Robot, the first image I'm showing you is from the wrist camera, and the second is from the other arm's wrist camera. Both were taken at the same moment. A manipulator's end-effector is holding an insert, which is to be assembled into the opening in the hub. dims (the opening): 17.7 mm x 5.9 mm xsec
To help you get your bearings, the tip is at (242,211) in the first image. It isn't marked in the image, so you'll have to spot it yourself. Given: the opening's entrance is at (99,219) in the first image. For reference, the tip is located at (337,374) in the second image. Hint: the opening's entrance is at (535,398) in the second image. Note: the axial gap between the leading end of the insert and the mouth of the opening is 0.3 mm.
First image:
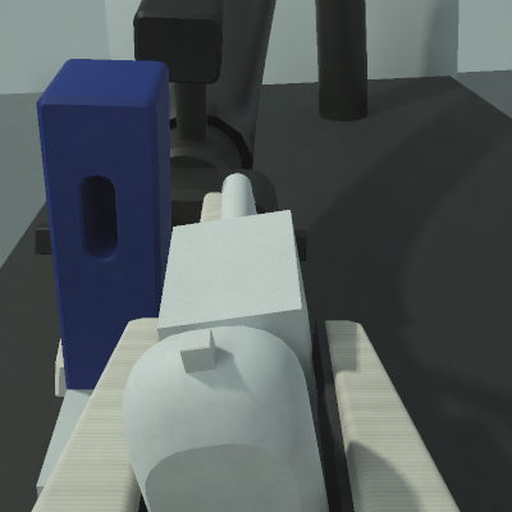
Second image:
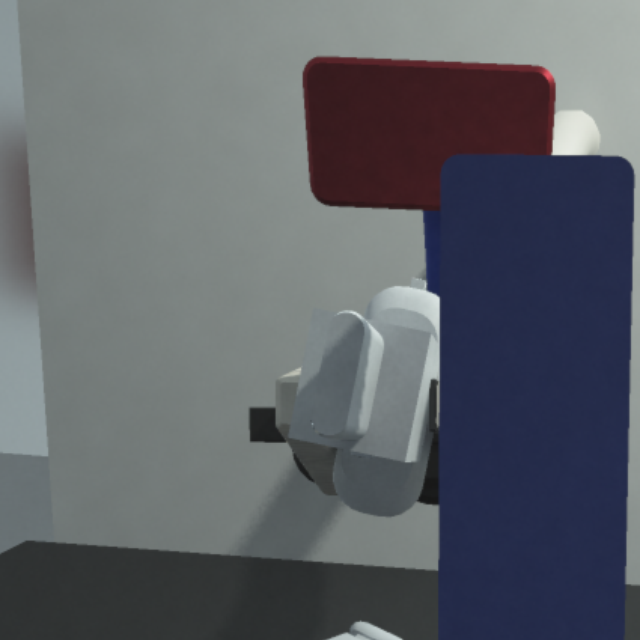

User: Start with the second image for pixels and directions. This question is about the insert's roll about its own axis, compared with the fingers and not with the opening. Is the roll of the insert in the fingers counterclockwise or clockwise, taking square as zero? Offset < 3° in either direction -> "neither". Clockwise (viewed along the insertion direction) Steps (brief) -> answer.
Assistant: Across its tip, its midline runs from (325,434) to (349,313)
Square in the fingers, that would run from (337,435) to (337,312)
So it's rolled about 11° counterclockwise
Final answer: Counterclockwise
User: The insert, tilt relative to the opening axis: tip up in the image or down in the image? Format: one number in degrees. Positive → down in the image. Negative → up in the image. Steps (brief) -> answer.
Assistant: Tip at (337,374)
50 mm back along its center line: (394,403)
If it were straight, that would be at (398,399)
The difference has a component of 4.1 px down in the image
At about 5.14 px/mm, that's 4.1 / 5.14 = 0.8 mm
Its back end leans asin(0.8 / 50) = 1° that way, so its tip points up in the image
Final answer: -1
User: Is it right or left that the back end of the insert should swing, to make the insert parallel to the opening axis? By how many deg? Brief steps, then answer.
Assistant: Tip at (337,374)
50 mm back along its center line: (394,403)
If it were straight, that would be at (398,399)
The difference has a component of 3.8 px left
At about 5.1 px/mm, that's 3.8 / 5.1 = 0.7 mm
Its back end leans asin(0.7 / 50) = 1° that way, so its tip points right
Final answer: Right, 1°
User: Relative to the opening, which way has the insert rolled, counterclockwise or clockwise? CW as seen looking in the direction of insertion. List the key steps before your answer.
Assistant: Across its tip, its midline runs from (325,434) to (349,313)
Matched to the opening, that would run from (337,435) to (337,312)
So it's rolled about 11° counterclockwise
Final answer: Counterclockwise
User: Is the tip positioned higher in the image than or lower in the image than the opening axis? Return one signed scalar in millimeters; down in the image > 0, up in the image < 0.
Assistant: -3.1
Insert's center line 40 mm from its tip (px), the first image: (242,426)
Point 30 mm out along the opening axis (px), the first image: (47,361)
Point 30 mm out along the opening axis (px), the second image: (529,409)
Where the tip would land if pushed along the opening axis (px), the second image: (337,373)
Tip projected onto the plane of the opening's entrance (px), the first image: (242,210)
